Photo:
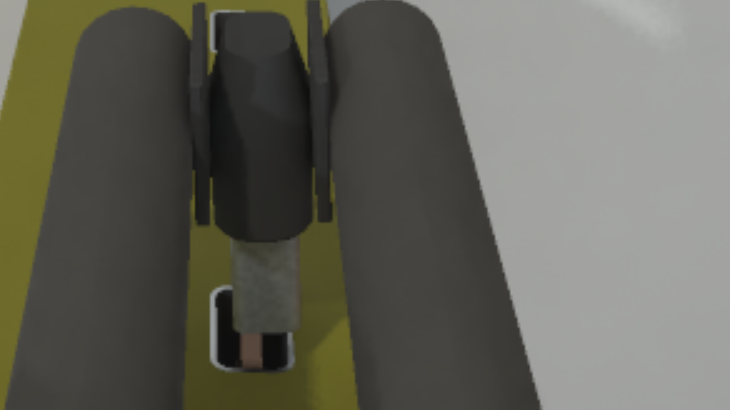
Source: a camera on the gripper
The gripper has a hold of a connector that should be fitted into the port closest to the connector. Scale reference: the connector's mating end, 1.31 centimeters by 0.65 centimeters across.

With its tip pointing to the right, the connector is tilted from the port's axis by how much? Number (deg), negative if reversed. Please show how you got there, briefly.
Tip at x=266, y=296
20 mm back along its center line: x=260, y=113
If it were straight, that would be at x=278, y=113
The difference has a component of 18.3 px to the left
At about 10.59 px/mm, that's 18.3 / 10.59 = 1.7 mm
Its tail end leans asin(1.7 / 20) = 5° that way, so its tip points to the right
Final answer: 5
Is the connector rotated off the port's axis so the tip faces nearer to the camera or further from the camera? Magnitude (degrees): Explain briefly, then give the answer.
If it were straight, the connector would be seen about 57° from end-on
It's seen about 57° from end-on
Its tail end leans 57 - 57 = 0°
Final answer: 0 degrees
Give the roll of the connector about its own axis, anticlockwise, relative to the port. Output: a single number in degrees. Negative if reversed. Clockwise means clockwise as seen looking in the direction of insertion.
-1
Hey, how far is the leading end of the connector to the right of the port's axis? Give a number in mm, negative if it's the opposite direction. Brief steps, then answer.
Tip at x=266, y=296, port at x=251, y=328
Gap along the axis ≈ 3.8 mm
Pushed straight in, it lands at x=264, y=329
Its miss has a component of 13.2 px to the right
Scale that way ≈ 10.11 px/mm
Offset = 13.2 / 10.11 = 1.3 mm
Final answer: 1.3
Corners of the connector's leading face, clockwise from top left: x=233, y=261, x=297, y=259, x=302, y=333, x=233, y=336
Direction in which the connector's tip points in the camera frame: [0.04, 0.94, 0.33]
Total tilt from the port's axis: 5 degrees
